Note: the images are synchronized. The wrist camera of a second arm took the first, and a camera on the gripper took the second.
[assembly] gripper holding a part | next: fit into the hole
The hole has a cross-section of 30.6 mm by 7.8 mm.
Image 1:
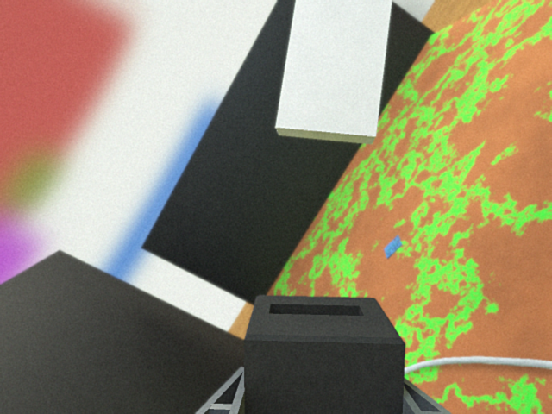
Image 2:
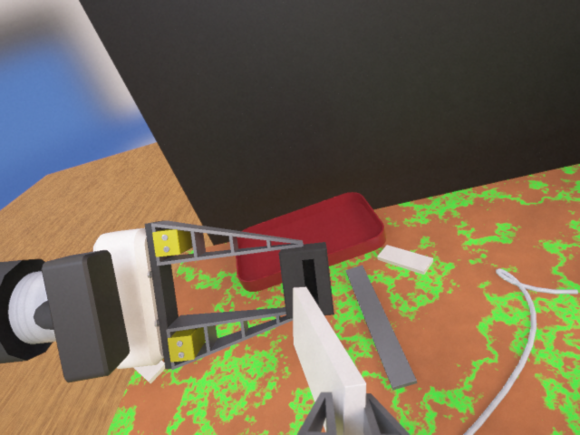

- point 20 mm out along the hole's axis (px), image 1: (316, 250)
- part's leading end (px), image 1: (324, 136)
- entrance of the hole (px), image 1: (315, 309)
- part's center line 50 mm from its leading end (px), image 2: (329, 378)

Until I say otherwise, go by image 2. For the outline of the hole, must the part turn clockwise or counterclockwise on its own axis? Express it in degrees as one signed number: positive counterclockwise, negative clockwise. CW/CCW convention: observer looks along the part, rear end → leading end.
6

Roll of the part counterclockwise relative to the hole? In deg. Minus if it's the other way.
-6
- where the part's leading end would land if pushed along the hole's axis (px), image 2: (303, 285)
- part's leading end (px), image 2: (299, 315)
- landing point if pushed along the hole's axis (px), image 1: (321, 315)

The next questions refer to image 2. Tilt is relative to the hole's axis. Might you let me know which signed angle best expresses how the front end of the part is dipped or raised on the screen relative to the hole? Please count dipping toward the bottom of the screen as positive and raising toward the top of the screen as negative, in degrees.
-6°

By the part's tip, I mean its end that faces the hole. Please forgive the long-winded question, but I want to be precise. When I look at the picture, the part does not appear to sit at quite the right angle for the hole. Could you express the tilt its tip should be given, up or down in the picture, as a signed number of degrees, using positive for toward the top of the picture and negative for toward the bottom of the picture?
-6°
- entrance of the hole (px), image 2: (310, 282)

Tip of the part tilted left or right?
Left

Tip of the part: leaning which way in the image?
Left

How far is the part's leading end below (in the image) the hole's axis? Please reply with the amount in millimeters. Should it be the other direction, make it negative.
2

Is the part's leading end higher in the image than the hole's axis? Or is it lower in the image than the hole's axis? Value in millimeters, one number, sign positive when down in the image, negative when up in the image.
2
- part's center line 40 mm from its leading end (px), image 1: (341, 16)
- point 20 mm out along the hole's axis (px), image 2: (309, 290)
